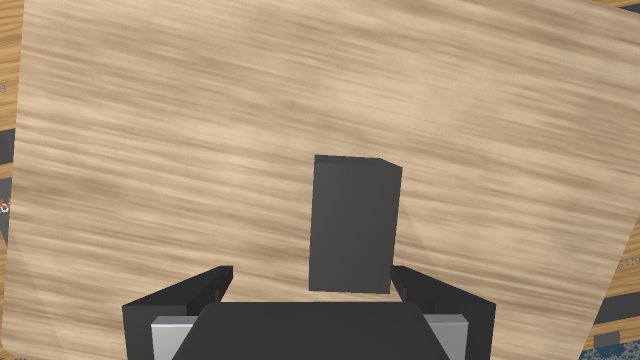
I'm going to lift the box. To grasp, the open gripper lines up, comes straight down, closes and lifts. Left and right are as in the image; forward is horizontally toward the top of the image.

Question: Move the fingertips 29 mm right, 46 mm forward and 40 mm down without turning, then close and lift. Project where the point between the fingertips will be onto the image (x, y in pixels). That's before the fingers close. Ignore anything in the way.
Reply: (354, 181)

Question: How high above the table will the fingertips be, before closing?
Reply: 26 mm

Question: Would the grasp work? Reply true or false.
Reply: true

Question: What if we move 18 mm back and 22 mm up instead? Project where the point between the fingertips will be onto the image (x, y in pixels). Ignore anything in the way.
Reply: (312, 324)

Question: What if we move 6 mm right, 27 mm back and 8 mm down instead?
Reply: (321, 305)

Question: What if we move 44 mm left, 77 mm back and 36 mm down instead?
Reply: (252, 347)
